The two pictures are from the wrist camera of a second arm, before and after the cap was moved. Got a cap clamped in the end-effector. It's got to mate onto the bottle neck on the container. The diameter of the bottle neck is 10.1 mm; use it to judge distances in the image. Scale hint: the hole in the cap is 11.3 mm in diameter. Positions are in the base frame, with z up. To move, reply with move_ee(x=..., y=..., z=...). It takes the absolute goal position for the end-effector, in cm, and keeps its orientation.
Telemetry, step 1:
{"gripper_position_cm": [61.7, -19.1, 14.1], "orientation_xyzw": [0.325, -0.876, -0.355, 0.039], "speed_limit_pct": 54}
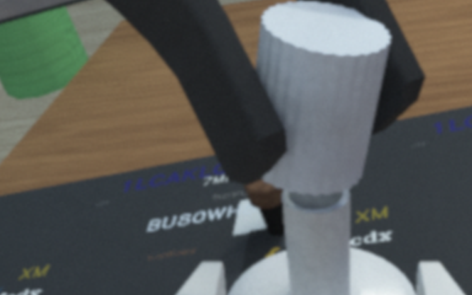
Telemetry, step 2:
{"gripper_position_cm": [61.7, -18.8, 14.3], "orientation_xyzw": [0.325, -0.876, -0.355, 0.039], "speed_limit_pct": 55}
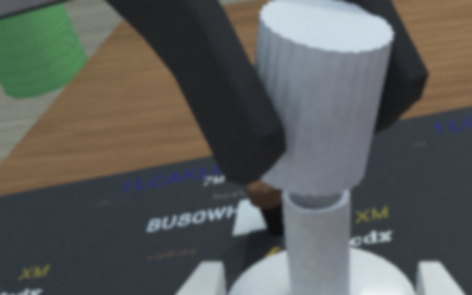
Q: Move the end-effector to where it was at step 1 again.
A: move_ee(x=61.7, y=-19.1, z=14.1)
